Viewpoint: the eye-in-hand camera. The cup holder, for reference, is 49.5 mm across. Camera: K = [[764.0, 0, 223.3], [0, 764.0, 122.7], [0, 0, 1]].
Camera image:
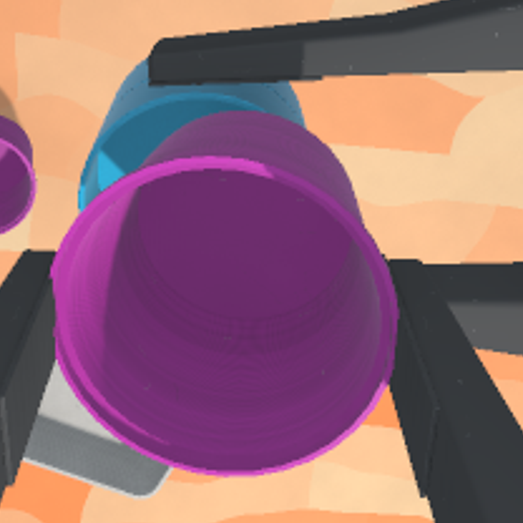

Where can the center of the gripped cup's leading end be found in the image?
[244, 219]
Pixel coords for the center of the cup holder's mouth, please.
[199, 208]
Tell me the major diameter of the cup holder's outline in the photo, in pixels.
232
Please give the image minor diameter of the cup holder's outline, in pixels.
207
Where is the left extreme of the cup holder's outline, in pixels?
[84, 205]
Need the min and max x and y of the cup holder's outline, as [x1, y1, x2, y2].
[84, 99, 314, 306]
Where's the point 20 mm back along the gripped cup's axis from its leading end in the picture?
[234, 260]
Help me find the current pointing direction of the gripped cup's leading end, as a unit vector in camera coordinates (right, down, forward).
[0.12, -0.26, 0.96]
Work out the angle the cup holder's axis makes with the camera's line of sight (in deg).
27
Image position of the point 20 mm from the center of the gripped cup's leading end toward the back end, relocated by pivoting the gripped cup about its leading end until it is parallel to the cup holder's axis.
[245, 270]
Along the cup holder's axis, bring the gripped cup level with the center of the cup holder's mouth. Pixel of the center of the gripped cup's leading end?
[244, 206]
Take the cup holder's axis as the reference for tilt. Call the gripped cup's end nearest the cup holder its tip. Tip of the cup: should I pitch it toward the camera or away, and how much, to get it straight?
Toward, 6°
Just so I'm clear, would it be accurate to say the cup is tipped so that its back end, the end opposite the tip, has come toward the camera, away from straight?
Yes
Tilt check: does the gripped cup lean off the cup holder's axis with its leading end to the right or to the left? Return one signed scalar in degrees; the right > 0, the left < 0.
6
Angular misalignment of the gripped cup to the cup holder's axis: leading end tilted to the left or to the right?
Right
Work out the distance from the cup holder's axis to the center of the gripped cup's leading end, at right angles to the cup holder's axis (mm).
9.4
